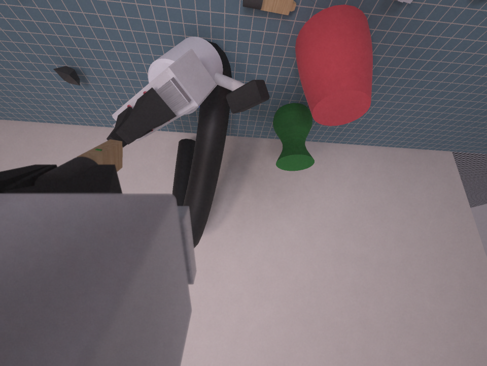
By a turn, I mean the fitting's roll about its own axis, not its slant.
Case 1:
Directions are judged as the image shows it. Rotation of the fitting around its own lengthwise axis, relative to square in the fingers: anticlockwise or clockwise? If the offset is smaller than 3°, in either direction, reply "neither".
clockwise
